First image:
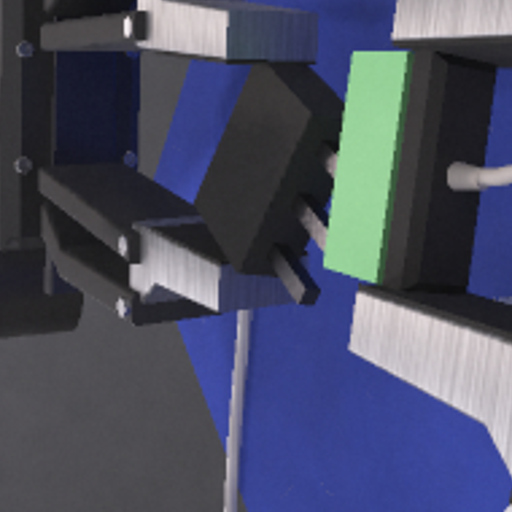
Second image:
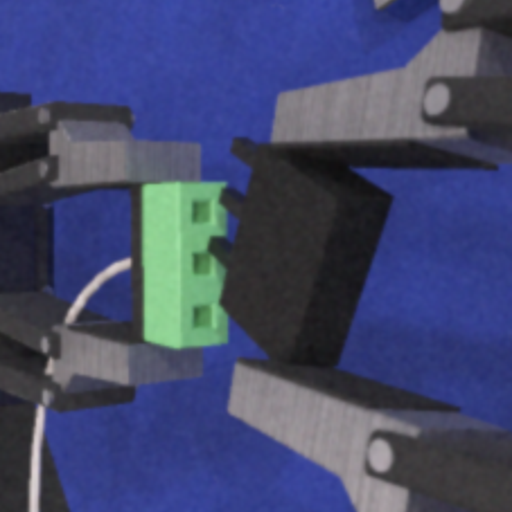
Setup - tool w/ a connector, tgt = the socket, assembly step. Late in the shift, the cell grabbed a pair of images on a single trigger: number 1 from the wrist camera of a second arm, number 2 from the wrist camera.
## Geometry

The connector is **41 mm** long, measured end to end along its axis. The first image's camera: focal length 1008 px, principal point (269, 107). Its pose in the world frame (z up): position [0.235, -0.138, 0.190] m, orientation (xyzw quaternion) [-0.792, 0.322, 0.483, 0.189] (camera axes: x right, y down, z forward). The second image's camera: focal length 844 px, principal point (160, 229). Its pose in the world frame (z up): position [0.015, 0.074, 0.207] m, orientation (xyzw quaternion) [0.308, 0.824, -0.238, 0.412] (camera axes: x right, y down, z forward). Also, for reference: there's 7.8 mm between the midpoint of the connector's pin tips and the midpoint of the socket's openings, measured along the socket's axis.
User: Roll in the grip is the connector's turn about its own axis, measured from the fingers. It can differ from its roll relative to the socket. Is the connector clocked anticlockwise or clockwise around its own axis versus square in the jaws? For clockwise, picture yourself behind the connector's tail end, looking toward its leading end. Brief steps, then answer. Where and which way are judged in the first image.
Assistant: Across its leading end, its midline runs from (305, 305) to (366, 182)
Square in the fingers, that would run from (318, 304) to (353, 181)
So it's rolled about 12° anticlockwise
Answer: Anticlockwise

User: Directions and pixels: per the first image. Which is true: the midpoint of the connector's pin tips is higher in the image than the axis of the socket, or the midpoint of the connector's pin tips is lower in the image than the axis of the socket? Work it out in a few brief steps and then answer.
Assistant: Leading end at (335, 245), socket at (367, 163)
Gap along the axis ≈ 7.8 mm
Pushed straight in, it lands at (360, 252)
Its miss has a component of 88.6 px toward the bottom of the picture
Scale that way ≈ 5.66 px/mm
Offset = 88.6 / 5.66 = 15.7 mm
Answer: Lower
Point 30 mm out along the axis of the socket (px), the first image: (281, 150)
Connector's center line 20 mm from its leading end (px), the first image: (290, 186)
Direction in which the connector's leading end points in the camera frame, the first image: [0.40, 0.48, -0.78]
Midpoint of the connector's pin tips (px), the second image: (226, 195)
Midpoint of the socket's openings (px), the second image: (203, 264)
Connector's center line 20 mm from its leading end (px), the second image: (276, 236)
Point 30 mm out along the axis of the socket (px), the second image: (288, 271)
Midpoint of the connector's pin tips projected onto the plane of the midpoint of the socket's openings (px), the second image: (206, 195)
